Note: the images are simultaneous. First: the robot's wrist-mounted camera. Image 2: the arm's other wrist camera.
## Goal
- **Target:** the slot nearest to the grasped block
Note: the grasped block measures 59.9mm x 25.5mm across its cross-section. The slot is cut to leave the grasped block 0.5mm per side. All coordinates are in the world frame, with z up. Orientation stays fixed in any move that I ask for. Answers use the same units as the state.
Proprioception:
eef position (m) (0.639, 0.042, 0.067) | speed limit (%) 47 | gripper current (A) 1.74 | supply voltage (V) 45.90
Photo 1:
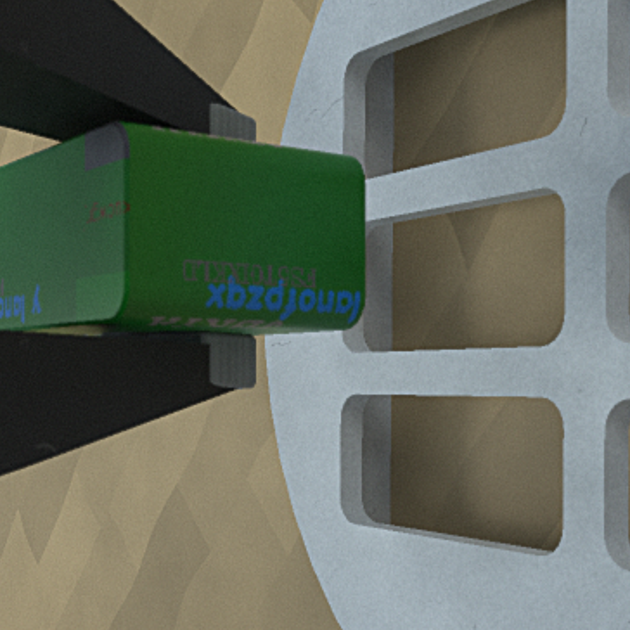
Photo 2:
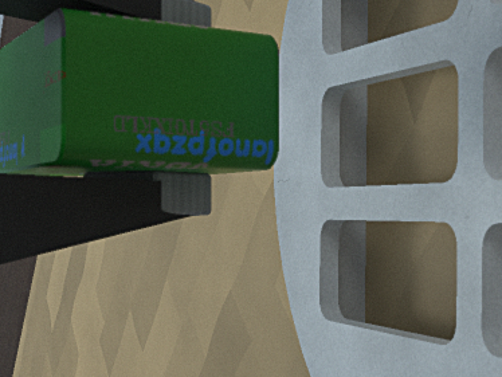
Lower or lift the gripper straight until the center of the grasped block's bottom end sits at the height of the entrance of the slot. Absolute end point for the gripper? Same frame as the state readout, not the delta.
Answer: (0.639, 0.042, 0.025)
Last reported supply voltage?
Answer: 45.90 V
